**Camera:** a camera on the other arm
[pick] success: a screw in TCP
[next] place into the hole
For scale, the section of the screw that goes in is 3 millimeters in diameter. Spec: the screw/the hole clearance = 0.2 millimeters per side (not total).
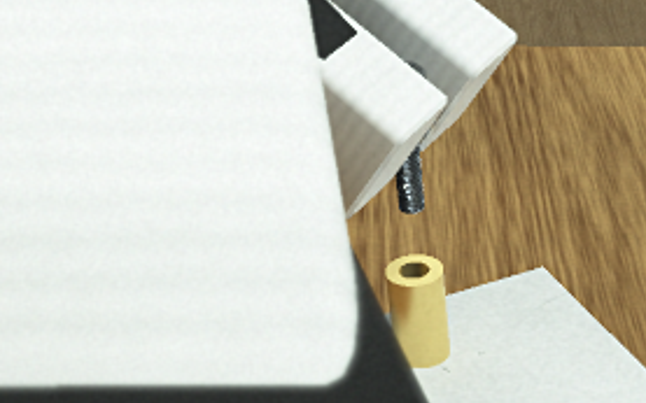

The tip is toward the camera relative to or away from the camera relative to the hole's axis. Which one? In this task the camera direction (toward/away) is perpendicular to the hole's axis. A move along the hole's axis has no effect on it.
Away
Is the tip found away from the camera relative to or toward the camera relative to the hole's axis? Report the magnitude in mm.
Away, 3.6 mm
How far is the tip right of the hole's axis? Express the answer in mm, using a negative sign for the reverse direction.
0.4
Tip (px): (411, 208)
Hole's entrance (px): (414, 270)
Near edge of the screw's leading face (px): (412, 214)
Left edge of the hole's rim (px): (398, 271)
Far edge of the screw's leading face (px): (411, 201)
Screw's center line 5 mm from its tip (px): (408, 170)
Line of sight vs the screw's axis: 59°
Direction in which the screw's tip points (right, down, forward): [0.19, 0.86, 0.47]
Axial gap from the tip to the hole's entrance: 6.1 mm
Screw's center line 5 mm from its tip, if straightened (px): (408, 170)
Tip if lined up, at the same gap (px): (409, 225)
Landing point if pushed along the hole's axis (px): (416, 252)
